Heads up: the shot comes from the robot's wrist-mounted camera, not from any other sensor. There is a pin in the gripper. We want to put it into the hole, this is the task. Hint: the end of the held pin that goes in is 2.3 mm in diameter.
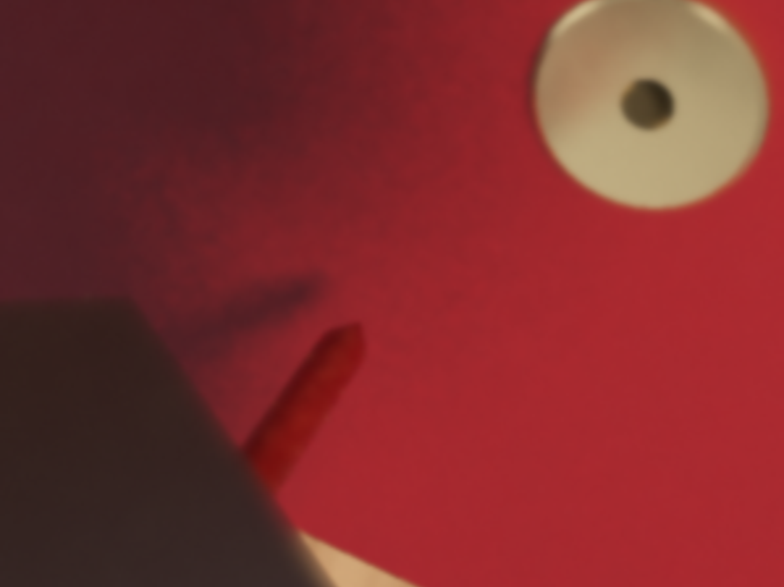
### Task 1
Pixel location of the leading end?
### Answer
[358, 325]

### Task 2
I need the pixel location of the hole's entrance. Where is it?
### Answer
[647, 104]

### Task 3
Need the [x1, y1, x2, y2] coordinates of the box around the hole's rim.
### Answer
[619, 78, 675, 130]

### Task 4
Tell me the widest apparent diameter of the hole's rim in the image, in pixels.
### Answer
57 px

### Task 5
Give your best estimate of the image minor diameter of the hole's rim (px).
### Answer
51 px

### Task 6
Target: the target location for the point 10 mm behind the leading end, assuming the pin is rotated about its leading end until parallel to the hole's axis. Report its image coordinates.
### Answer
[280, 419]

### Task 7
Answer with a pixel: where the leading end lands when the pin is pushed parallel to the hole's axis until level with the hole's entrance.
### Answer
[437, 230]

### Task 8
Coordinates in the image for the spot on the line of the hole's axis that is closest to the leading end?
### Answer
[588, 188]

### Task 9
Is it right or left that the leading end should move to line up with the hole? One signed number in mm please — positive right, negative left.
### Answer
12.0

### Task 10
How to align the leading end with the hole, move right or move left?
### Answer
right

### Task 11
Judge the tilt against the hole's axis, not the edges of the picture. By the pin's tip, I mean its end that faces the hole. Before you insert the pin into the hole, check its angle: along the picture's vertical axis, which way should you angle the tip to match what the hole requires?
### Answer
Up

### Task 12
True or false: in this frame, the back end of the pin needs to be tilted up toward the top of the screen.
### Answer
False

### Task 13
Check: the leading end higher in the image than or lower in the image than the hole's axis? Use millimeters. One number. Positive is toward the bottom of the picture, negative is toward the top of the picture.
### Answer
7.3

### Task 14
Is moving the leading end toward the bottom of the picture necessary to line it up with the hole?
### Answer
no
